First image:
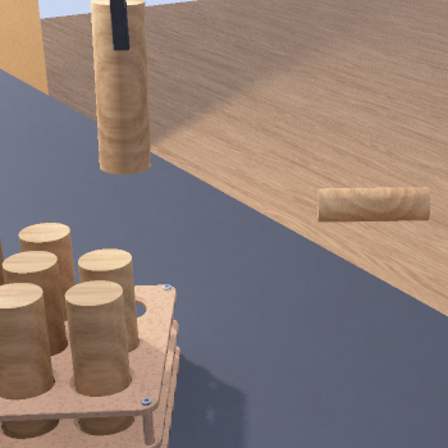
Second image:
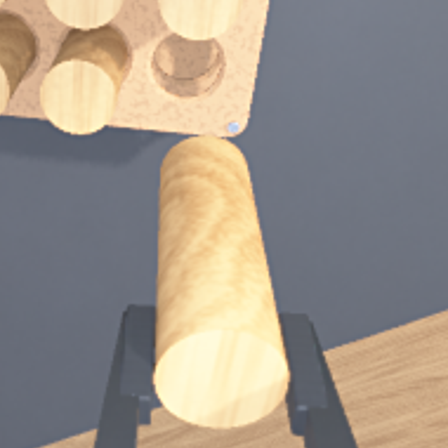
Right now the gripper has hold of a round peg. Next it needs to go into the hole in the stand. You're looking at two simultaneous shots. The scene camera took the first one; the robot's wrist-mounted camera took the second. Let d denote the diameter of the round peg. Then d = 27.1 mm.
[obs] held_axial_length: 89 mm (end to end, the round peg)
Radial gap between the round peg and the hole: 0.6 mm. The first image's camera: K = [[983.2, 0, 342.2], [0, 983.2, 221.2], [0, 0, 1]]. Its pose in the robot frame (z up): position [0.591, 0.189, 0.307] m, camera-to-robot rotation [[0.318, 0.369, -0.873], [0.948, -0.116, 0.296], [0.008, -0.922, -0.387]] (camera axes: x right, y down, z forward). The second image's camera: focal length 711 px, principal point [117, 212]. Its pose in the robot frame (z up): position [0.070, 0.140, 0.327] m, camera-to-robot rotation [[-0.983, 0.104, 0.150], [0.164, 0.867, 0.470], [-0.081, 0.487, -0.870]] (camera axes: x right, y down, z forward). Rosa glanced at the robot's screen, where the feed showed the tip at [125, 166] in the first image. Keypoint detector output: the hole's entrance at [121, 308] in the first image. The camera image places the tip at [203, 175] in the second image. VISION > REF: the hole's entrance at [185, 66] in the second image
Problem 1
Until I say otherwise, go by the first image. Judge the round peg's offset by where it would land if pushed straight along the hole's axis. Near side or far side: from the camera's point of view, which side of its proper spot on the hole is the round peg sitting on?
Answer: Far side
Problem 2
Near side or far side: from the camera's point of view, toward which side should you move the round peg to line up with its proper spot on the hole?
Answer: Near side
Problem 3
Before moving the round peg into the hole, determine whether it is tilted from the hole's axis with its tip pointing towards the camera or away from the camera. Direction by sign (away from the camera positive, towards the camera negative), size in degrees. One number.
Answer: -0.9
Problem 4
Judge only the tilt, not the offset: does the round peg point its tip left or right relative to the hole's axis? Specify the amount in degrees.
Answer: 2.0° left
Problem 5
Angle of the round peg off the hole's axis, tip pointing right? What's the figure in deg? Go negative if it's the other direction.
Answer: -2.0
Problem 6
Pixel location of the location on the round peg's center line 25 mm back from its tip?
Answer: [123, 121]
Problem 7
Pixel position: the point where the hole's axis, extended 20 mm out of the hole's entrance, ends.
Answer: [118, 276]
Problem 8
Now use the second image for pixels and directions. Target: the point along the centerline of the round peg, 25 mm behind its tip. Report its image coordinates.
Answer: [207, 217]
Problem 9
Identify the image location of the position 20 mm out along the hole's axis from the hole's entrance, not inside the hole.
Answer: [185, 82]
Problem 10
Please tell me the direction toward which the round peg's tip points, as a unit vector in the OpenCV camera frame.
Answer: [0.06, -0.52, 0.85]
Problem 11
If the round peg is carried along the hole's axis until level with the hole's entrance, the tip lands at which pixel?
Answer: [198, 86]
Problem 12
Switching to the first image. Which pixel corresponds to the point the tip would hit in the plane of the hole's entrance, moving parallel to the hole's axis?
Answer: [136, 302]
